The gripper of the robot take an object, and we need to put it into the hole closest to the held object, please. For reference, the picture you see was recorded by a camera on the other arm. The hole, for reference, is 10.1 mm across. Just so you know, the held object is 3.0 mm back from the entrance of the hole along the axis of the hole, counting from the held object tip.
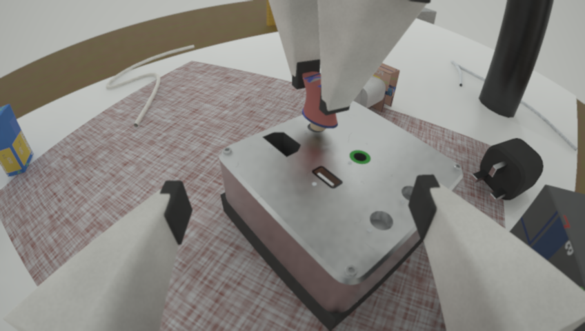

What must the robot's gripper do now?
Tilt the object's upper end 2° to the right, pivoting on its tip. Move the object 1.3 mm to the left and 3.3 mm away from the viewer. Then slide it straight in.
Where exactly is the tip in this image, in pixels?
[318, 126]
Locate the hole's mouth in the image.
[316, 127]
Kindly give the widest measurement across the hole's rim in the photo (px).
18 px
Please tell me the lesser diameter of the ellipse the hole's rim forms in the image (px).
10 px
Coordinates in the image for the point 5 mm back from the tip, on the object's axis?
[319, 118]
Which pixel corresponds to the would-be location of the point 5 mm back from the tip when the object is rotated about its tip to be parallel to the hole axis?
[319, 118]
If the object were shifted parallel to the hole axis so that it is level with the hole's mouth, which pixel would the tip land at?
[318, 130]
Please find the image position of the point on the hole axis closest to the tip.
[316, 122]
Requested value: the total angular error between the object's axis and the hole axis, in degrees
2°
